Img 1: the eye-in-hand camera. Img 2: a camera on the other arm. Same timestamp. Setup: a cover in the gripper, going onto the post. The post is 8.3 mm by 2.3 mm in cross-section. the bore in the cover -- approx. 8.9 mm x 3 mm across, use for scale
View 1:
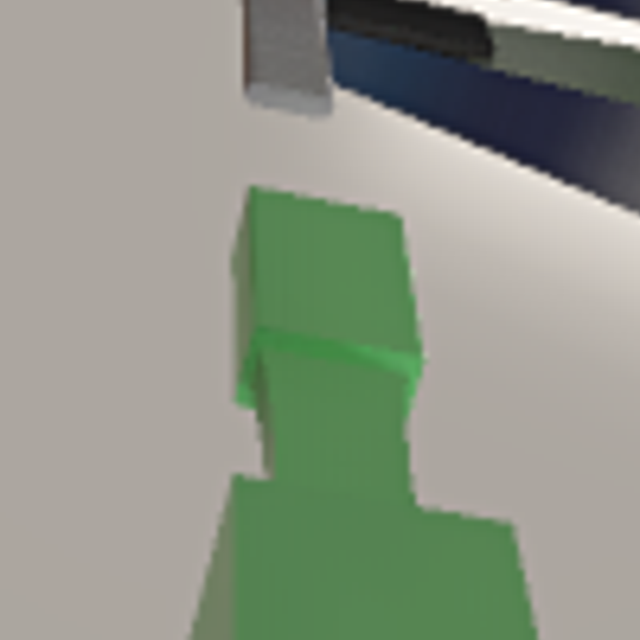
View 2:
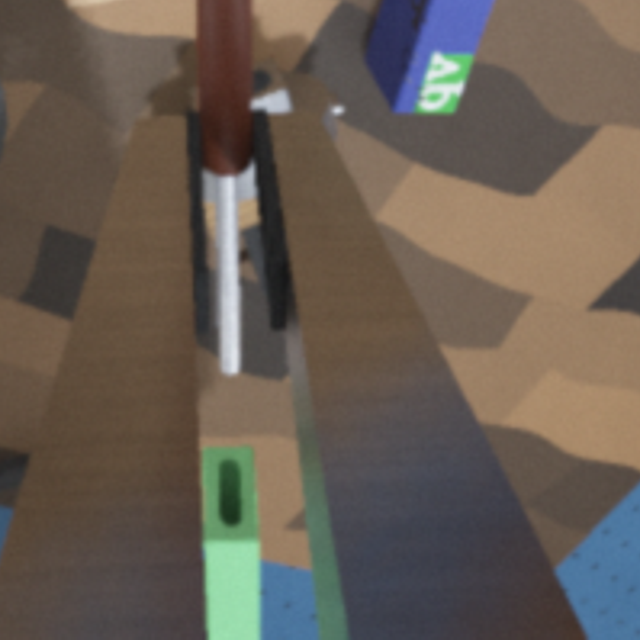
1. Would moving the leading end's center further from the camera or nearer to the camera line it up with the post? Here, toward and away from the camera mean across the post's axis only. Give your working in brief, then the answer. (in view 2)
View 2: leading end at [230, 491], post at [228, 343]
View 1: leading end at [316, 235], post at [289, 101]
Let g be the gap along the axis, d the offset away from view 2's camera, and s the offset to the right in view 2
s ≈ -0.1 mm
In view 2 it looks 17.0 mm out along the axis: 0.63 g - 0.77 d = 17.0
In view 1 it looks 1.4 mm across the axis (right is positive): -0.97 d - 0.26 s = 1.4
Solving: g = 25.3 mm, d = -1.4 mm
Answer: Further
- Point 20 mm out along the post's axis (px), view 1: [297, 203]
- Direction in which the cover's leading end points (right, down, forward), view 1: [-0.05, -0.40, 0.91]
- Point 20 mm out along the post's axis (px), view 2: [230, 454]
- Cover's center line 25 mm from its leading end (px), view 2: [231, 612]
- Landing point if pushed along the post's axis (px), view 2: [228, 354]
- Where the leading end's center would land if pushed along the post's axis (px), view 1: [305, 103]

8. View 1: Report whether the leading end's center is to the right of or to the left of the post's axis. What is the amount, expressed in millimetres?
Right, 1.4 mm

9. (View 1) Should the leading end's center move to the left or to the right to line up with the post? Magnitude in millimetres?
Left, 1.4 mm

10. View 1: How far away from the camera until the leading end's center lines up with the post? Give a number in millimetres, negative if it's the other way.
-0.3

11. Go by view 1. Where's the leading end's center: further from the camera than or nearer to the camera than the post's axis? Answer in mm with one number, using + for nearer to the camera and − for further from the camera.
-0.3
